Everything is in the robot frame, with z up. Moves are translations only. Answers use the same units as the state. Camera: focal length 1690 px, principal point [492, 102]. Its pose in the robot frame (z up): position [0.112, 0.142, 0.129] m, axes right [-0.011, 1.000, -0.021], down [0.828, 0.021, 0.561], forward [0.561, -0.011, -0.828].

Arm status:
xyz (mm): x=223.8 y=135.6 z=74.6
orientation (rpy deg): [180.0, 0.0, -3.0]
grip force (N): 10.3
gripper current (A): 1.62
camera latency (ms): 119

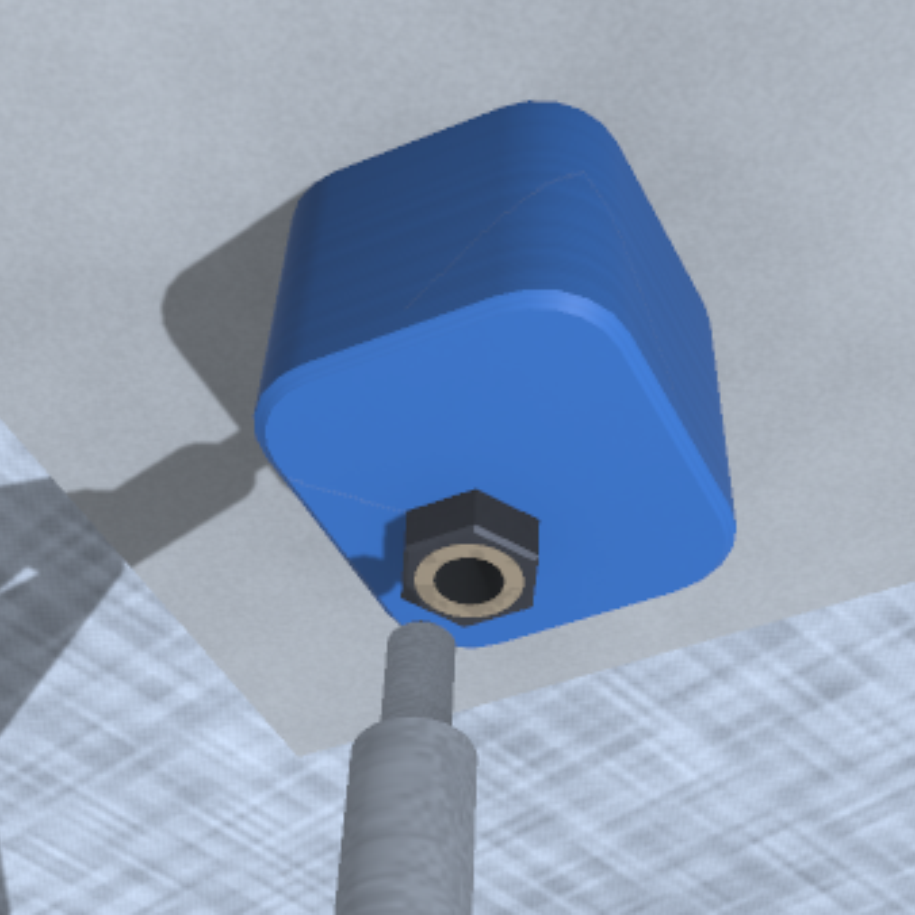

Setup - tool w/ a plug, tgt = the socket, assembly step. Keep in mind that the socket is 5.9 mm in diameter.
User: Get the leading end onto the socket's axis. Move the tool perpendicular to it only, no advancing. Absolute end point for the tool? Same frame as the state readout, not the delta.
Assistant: x=223.7 y=139.2 z=74.6

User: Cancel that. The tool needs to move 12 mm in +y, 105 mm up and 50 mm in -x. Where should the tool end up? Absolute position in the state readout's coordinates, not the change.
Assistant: x=173.8 y=147.6 z=179.6
